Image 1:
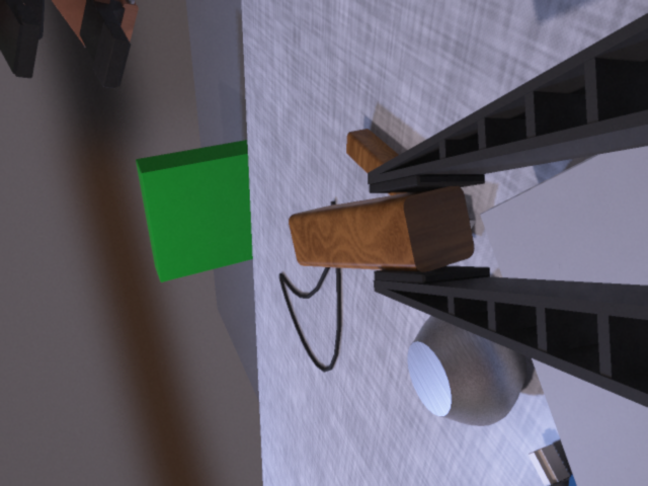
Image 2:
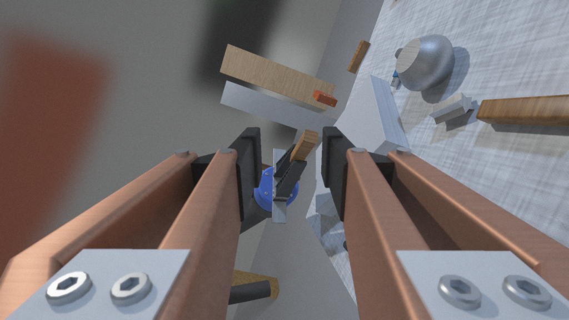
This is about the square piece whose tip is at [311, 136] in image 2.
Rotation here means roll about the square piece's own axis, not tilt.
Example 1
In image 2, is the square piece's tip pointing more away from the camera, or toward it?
toward
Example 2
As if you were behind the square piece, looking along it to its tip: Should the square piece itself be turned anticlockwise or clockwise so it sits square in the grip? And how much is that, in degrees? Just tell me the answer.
10° clockwise
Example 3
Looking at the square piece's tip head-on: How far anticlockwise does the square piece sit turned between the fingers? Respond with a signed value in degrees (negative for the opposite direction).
-10
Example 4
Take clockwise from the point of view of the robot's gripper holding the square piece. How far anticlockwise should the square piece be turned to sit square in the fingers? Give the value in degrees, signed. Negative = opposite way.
-10
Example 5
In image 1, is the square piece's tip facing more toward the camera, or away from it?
away
